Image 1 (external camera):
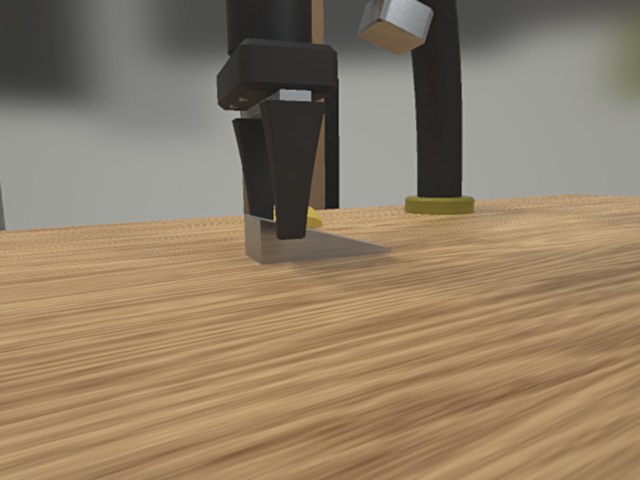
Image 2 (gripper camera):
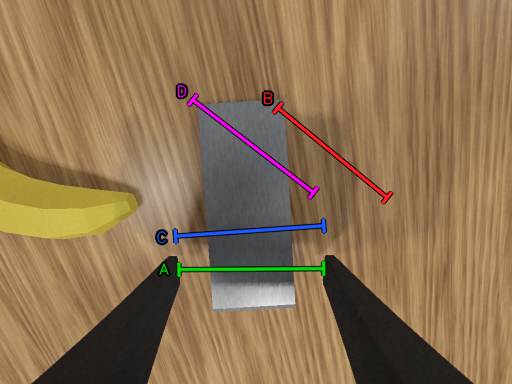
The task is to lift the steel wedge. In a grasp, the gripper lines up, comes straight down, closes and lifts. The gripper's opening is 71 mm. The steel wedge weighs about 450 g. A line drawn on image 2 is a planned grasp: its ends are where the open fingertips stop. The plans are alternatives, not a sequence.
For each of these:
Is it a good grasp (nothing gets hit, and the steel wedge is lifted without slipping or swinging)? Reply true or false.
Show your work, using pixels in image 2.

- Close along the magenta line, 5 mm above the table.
Open fingertips: (192, 99) and (313, 192)
Way in: clear.
The fingers overlap it by 9 mm from their tips.
They meet a corner or a slope.
That's too steep for friction to hold.
Answer: false

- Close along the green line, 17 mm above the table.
Open fingertips: (178, 269) and (323, 268)
Way in: clear.
The fingers overlap it by 9 mm from their tips.
Width at the pads: 39 mm
Once gripped, the pads press on it head-on.
Weight: about 450 g
Center of mass: (249, 227), 19 mm horizontally from the middle of where it's gripped
The pads can hold that.
Answer: true

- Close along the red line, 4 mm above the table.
Open fingertips: (277, 107) and (387, 197)
Way in: a finger hits the steel wedge at (268, 119).
Answer: false
